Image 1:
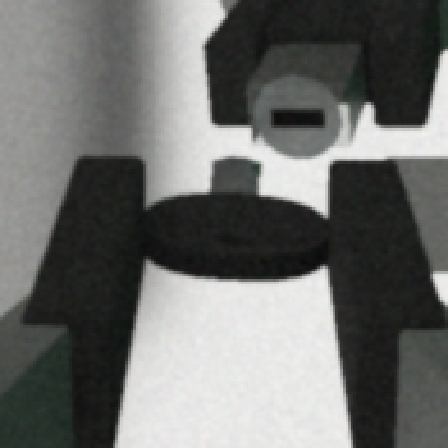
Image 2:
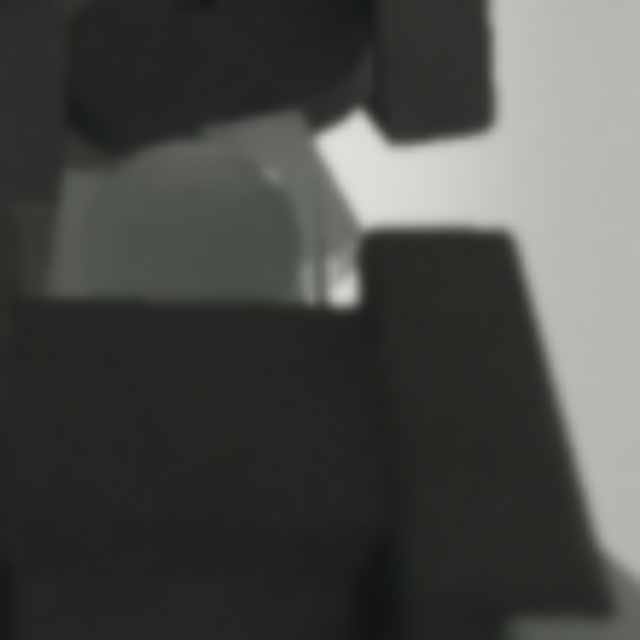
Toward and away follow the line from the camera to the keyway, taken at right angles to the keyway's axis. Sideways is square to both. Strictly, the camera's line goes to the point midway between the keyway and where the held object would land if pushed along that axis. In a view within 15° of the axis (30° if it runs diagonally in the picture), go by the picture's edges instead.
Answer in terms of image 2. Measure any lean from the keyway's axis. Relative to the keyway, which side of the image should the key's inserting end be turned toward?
Left
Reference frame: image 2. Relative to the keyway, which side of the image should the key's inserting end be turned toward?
Left
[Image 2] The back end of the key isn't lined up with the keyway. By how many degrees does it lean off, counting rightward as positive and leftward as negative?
-13°
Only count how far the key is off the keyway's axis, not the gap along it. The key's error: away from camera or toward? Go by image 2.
Away from the camera.
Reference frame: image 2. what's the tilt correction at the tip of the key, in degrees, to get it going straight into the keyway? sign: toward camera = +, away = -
+8°
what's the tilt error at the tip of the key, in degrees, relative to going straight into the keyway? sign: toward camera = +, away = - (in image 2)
-8°
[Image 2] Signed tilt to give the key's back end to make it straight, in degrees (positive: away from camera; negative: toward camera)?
+8°
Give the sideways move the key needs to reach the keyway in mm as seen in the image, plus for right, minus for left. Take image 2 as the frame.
-7.9 mm
